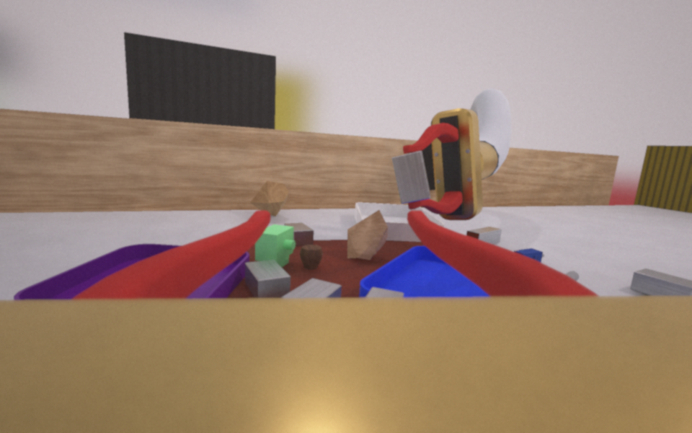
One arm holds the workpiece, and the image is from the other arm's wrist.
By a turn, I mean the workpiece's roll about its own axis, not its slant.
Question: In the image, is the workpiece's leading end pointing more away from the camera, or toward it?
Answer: Toward

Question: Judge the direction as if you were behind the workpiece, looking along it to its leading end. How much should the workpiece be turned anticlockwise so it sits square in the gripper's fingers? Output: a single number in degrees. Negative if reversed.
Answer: +6
